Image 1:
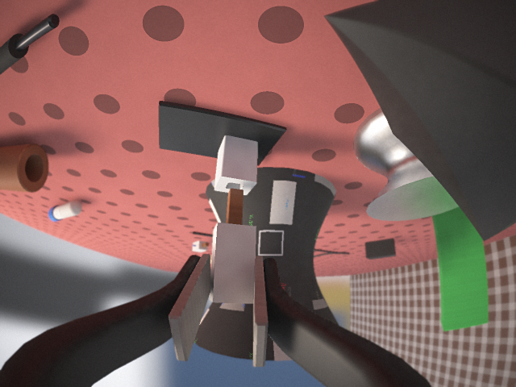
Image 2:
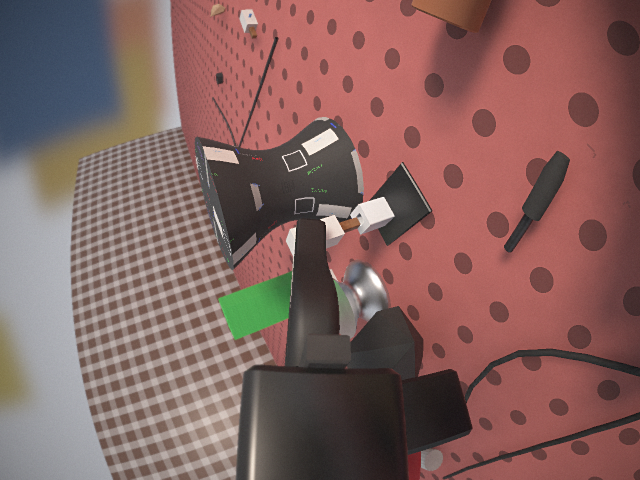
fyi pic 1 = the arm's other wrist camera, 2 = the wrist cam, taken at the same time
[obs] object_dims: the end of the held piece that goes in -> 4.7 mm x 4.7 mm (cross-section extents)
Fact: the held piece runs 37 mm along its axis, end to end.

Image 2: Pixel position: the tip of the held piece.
(357, 222)

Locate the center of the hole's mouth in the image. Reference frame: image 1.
(234, 186)

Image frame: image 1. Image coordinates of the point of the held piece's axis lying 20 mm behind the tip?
(232, 249)

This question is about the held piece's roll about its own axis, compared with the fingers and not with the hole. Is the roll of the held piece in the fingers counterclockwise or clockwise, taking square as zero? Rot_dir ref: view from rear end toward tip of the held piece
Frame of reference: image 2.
Clockwise

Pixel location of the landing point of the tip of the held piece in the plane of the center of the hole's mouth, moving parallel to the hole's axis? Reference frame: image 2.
(360, 221)

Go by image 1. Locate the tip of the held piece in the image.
(235, 191)

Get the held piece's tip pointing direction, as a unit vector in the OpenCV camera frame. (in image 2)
[0.86, -0.31, 0.40]

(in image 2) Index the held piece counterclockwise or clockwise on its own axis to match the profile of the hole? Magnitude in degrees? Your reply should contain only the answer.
3.5° clockwise

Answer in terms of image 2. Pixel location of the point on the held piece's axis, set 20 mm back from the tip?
(323, 234)

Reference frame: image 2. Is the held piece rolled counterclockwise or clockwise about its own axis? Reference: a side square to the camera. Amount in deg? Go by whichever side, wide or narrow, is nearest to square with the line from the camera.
Unclear from this view: probably between 6.0° counterclockwise and 54.0° counterclockwise. I'd look again from closer, or from another side.

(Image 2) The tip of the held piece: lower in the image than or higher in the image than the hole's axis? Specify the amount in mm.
1.0 mm lower

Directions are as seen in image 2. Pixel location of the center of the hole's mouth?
(359, 219)

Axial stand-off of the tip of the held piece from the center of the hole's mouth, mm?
2.1 mm

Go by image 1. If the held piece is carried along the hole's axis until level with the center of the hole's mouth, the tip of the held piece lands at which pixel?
(236, 185)
